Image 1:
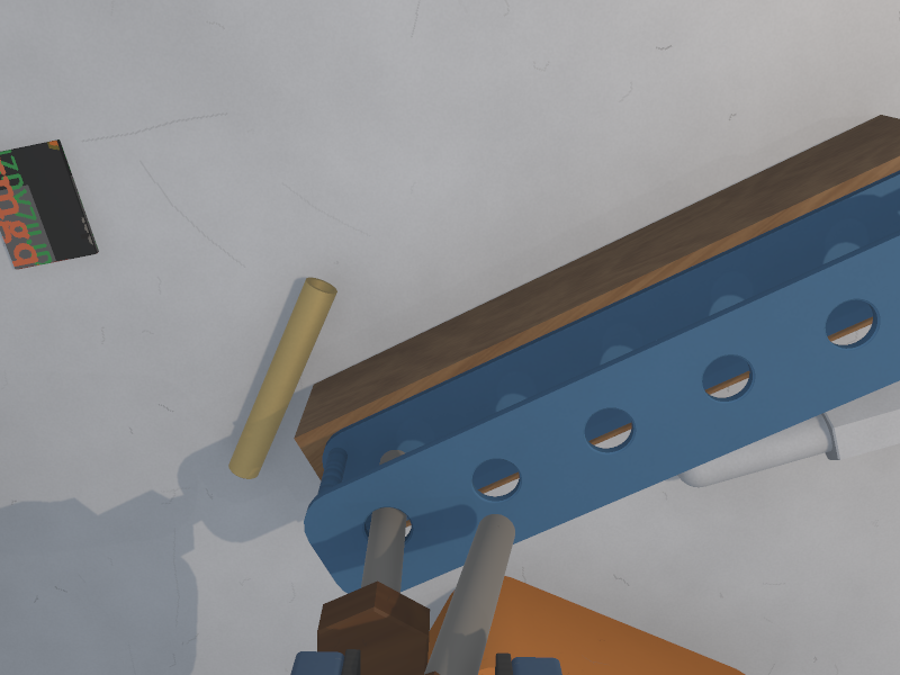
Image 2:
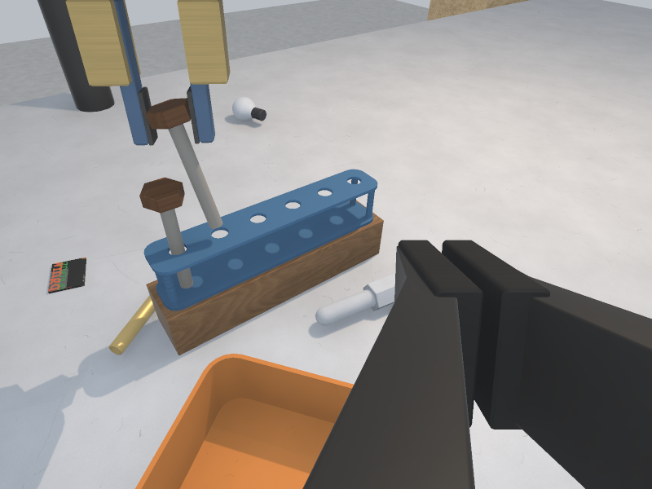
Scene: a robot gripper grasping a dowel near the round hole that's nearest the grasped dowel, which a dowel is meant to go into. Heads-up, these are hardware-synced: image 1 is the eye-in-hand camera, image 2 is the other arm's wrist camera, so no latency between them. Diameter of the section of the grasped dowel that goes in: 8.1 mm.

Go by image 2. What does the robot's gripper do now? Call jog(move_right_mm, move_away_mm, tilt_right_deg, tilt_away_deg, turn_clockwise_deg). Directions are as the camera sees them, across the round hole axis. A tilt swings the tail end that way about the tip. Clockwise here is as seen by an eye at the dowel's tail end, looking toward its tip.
jog(1.1, 6.0, 11, -8, 0)
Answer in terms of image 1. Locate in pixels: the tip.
[496, 531]
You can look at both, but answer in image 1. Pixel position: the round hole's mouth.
[496, 481]
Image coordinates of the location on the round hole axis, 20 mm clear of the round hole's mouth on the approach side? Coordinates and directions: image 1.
[501, 531]
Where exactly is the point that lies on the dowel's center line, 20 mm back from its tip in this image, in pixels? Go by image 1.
[481, 578]
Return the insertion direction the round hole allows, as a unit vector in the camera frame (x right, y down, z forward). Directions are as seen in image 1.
[0.00, -0.35, 0.94]
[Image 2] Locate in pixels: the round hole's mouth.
[219, 232]
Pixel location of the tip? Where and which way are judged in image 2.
[216, 224]
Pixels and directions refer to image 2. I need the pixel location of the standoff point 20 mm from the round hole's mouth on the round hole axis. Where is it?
[214, 206]
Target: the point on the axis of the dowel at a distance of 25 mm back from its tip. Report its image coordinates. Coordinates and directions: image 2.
[201, 188]
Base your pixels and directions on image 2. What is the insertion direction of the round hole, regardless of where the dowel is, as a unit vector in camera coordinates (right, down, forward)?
[-0.03, 0.76, 0.65]
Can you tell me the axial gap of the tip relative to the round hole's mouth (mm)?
10.6
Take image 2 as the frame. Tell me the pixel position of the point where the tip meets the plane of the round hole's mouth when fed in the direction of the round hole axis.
[218, 238]
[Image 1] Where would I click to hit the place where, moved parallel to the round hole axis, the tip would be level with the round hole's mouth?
[494, 504]
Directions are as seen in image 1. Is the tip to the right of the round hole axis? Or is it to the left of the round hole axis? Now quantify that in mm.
1.0 mm left
